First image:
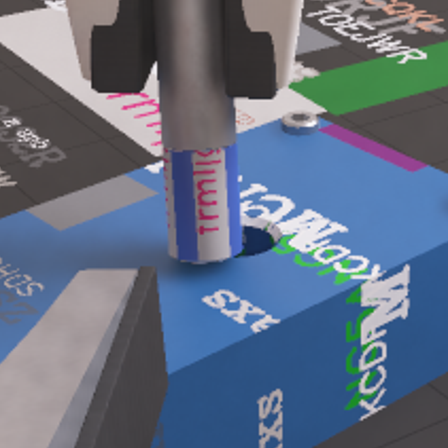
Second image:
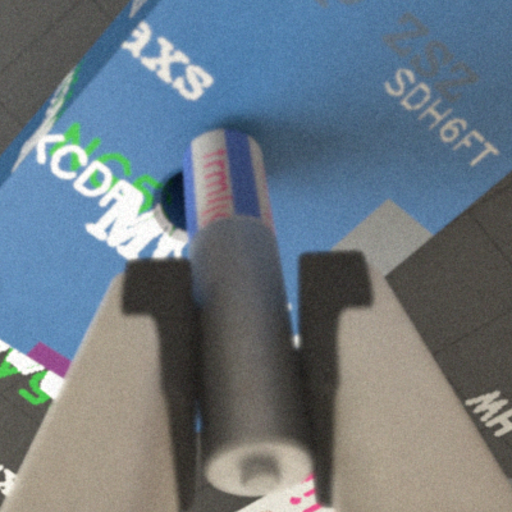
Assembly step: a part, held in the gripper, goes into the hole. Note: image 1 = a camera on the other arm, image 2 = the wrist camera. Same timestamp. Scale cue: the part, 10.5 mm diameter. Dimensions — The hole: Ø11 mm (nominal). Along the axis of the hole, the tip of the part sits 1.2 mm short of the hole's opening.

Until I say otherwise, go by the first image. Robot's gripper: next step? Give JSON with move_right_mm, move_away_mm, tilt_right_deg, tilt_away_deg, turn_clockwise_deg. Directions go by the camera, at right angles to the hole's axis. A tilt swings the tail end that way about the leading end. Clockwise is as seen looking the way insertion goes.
{"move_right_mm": 4.7, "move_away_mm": 7.4, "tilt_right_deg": 1, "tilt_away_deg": -13, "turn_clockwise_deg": 0}
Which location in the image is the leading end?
[206, 253]
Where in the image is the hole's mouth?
[237, 235]
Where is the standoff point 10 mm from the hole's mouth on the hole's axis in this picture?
[235, 175]
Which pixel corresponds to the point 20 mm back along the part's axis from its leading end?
[198, 117]
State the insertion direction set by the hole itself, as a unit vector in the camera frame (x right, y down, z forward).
[-0.03, 0.89, 0.46]
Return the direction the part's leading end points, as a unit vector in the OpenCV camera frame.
[0.02, 0.97, 0.25]
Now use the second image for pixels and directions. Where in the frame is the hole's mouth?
[198, 205]
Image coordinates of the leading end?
[222, 158]
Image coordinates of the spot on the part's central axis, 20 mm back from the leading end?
[235, 271]
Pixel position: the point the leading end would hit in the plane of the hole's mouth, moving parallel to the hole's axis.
[222, 154]
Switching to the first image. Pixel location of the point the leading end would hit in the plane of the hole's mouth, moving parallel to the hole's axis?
[206, 261]
